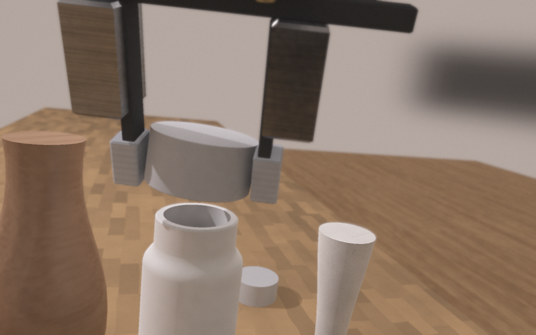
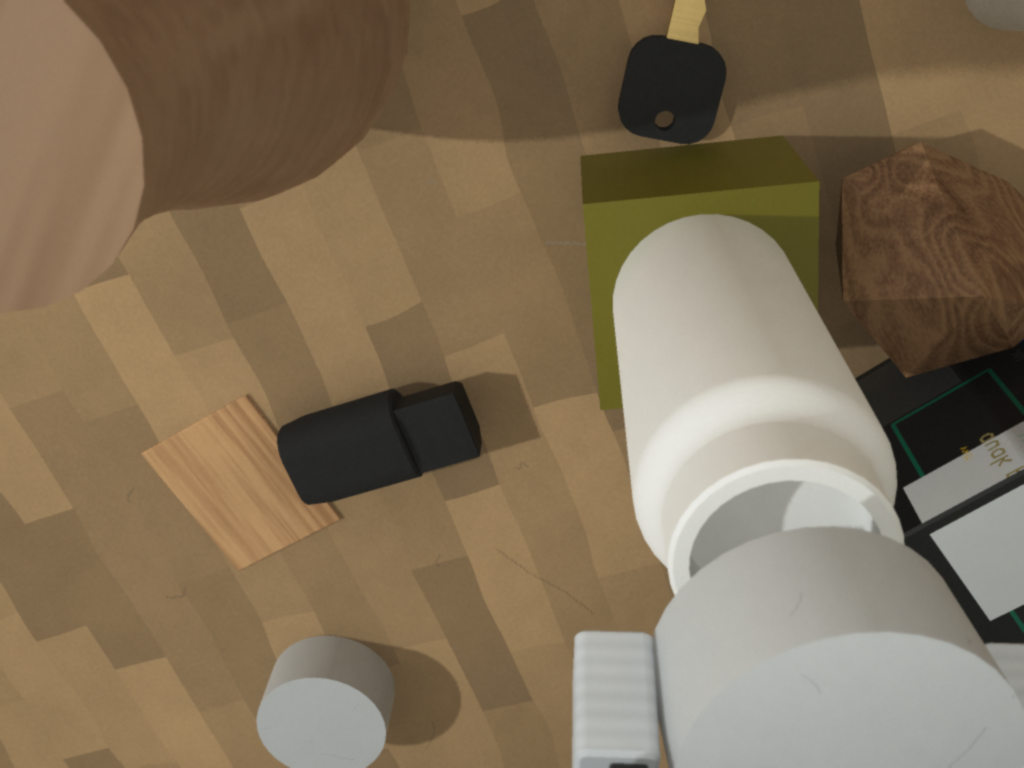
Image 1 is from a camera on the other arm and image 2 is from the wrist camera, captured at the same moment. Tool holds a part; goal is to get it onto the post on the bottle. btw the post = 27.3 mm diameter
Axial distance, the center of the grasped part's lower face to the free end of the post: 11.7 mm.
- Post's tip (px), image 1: (197, 215)
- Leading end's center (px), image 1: (197, 183)
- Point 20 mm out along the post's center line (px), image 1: (202, 156)
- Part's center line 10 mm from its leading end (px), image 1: (202, 153)
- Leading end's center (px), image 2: (802, 652)
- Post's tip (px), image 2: (785, 563)
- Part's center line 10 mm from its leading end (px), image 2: (829, 720)
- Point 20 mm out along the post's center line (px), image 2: (822, 679)
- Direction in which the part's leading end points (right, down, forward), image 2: [-0.03, -0.45, 0.89]
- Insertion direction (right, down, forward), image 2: [0.05, -0.43, 0.90]
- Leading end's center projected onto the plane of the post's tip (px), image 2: (782, 587)
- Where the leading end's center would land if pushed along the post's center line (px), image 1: (195, 218)
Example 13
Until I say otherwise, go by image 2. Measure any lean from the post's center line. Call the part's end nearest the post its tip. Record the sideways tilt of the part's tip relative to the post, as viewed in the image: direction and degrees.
Left, 4°
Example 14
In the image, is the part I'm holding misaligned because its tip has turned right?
No
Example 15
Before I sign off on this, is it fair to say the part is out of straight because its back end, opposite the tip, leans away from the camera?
Yes
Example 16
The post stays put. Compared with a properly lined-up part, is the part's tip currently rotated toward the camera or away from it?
The tip is rotated 3° toward the camera.
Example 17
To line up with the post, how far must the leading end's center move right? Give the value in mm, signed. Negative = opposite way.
+1.2
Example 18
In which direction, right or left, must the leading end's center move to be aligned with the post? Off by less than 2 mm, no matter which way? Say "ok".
ok
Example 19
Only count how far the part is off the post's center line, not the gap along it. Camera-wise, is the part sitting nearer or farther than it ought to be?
farther
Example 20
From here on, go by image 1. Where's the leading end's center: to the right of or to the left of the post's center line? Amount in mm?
Left, 0.7 mm
